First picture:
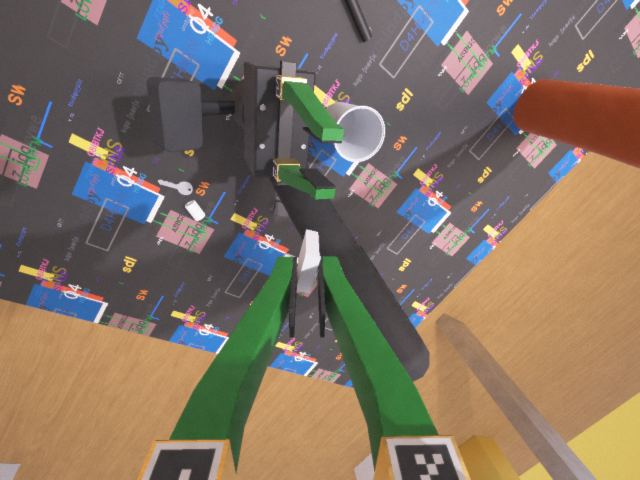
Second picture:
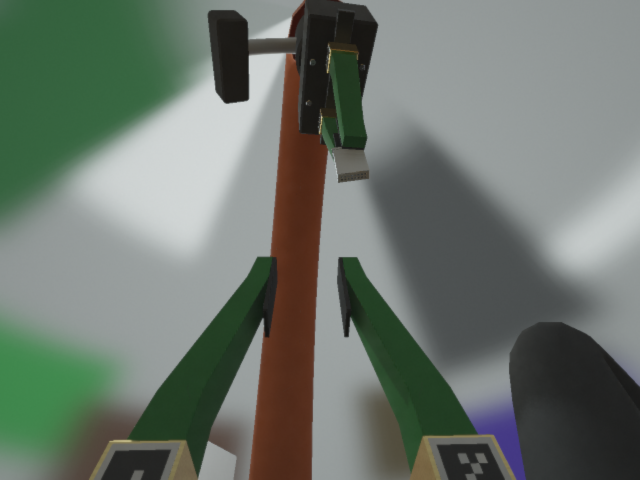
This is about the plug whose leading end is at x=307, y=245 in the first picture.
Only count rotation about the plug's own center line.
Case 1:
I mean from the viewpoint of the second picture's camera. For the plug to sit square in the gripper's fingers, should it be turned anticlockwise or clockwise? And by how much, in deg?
13 degrees clockwise
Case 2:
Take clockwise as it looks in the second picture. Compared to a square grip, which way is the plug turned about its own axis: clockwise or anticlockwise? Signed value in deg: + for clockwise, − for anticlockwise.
-13
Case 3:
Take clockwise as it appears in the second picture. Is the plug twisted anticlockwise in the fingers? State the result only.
Yes
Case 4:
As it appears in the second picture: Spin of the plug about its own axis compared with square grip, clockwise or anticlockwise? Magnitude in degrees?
13 degrees anticlockwise
